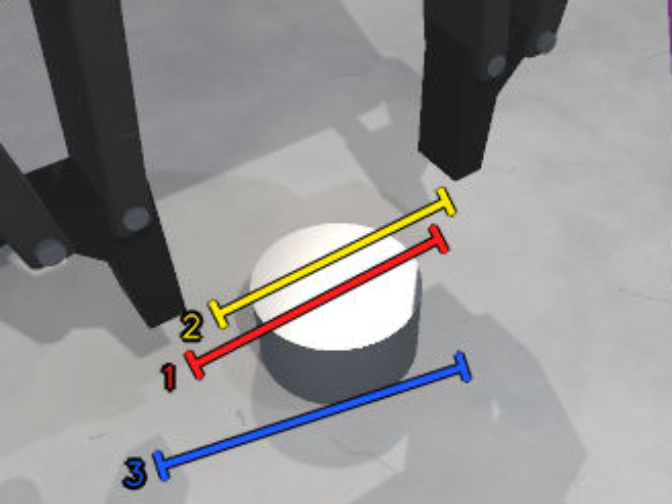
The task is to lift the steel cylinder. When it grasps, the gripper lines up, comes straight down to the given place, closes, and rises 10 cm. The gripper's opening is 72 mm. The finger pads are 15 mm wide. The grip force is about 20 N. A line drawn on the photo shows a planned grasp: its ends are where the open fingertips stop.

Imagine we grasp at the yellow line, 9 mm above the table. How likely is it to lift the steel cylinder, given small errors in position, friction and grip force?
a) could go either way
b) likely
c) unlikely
c
